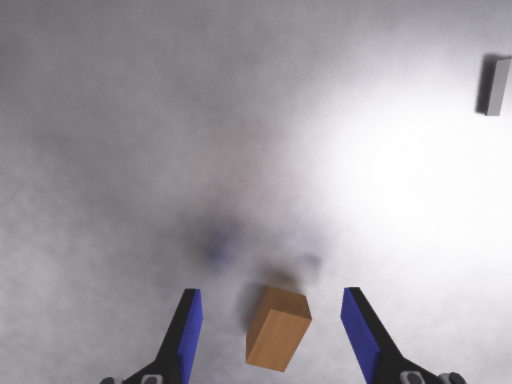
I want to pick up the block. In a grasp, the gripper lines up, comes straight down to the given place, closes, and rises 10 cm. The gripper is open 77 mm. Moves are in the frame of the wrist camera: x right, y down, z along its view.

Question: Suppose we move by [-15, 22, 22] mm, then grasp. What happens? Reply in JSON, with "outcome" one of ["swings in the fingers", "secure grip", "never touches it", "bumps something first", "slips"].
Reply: {"outcome": "secure grip"}
